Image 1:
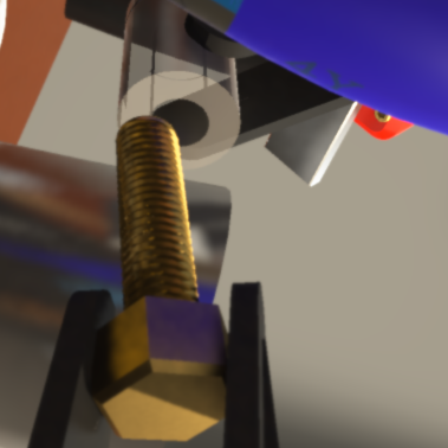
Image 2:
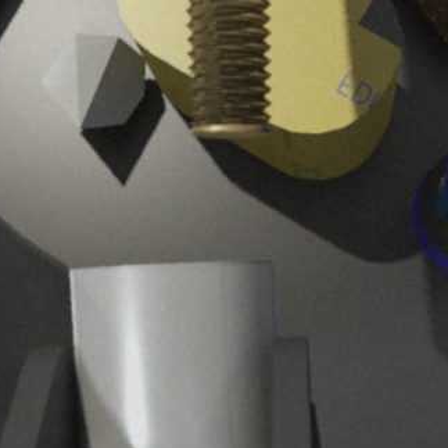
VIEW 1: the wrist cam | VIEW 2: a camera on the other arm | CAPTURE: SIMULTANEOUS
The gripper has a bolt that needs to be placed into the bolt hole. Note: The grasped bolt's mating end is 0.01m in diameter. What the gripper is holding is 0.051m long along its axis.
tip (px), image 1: [146, 138]
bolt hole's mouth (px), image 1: [179, 123]
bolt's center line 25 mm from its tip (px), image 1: [156, 249]
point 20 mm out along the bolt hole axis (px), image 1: [179, 196]
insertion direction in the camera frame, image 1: [-0.11, -0.73, 0.68]
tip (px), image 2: [231, 135]
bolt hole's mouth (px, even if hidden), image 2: [173, 265]
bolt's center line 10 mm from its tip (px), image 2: [229, 47]
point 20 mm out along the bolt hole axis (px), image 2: [163, 83]
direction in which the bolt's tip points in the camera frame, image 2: [0.01, 0.99, 0.14]
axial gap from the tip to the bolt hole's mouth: 15.3 mm
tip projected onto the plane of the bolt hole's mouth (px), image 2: [238, 264]
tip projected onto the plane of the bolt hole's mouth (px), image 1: [149, 84]

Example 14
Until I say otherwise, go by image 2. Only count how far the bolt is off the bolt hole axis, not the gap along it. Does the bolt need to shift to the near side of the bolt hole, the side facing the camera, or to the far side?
near

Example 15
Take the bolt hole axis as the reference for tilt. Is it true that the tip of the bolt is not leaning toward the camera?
Yes

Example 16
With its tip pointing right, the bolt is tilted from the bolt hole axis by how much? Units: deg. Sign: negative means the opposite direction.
-1.4

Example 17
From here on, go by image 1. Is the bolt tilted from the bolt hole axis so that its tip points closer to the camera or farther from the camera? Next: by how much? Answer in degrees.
0.9° farther
